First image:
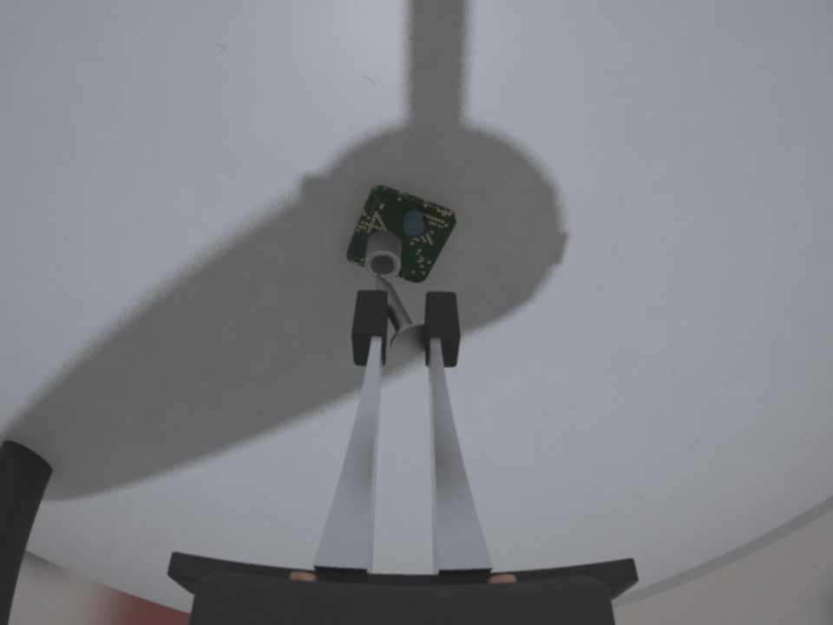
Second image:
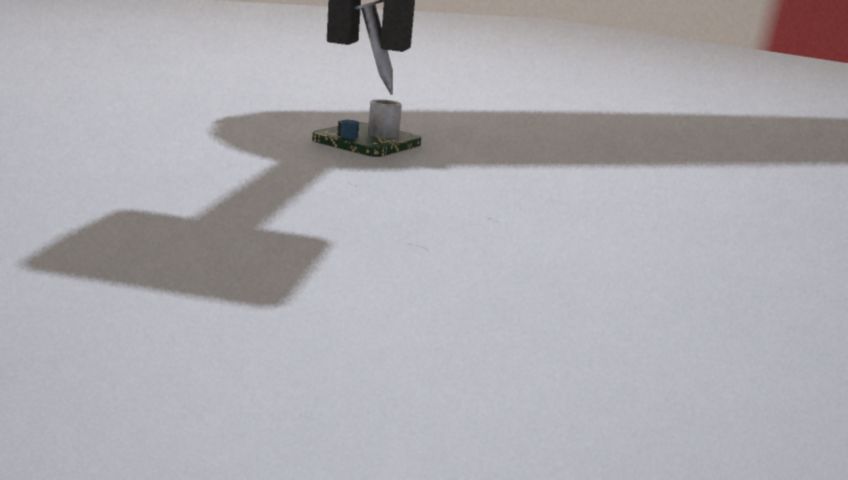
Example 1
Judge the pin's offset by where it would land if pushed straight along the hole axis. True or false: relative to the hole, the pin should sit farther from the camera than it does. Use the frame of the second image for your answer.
False
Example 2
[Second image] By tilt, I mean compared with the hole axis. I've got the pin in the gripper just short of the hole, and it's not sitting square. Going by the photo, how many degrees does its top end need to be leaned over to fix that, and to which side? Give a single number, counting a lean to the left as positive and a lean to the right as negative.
-20°
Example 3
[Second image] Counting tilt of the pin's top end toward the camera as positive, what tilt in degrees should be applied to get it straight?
2°
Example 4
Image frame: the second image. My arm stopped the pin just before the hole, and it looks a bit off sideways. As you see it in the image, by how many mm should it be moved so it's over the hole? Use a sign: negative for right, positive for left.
+2.0 mm
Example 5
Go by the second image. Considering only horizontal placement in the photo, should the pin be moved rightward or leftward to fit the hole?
It should be moved leftward.
